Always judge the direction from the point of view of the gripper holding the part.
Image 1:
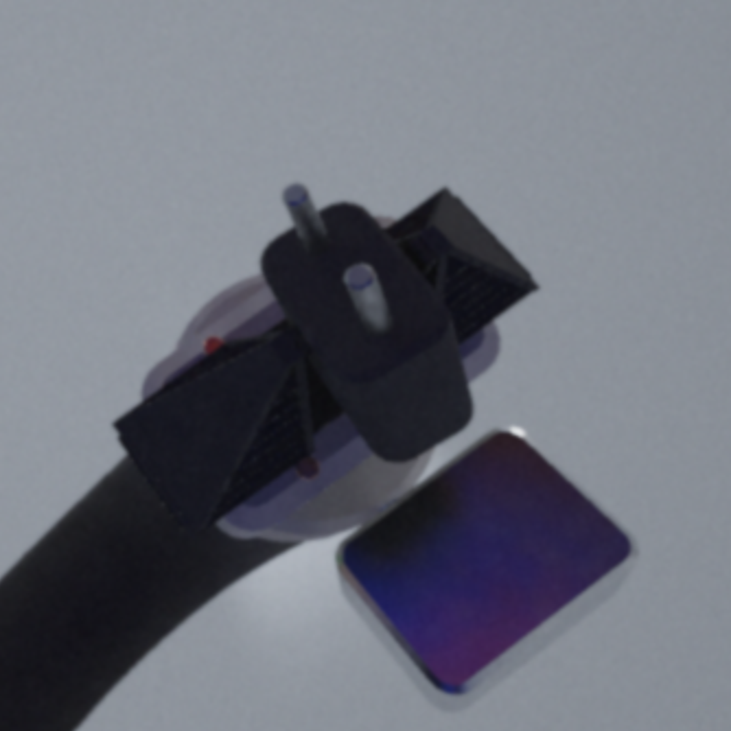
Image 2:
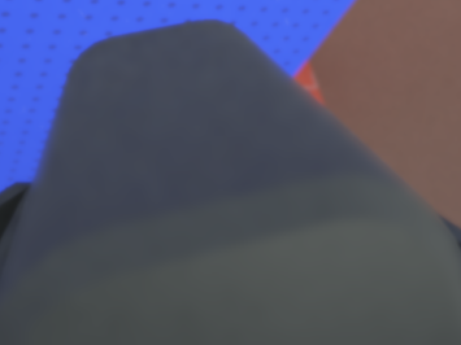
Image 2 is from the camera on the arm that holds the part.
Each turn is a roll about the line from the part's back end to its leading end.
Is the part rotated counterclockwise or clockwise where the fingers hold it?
Counterclockwise

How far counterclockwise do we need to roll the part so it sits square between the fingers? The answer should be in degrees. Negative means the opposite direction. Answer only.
-9
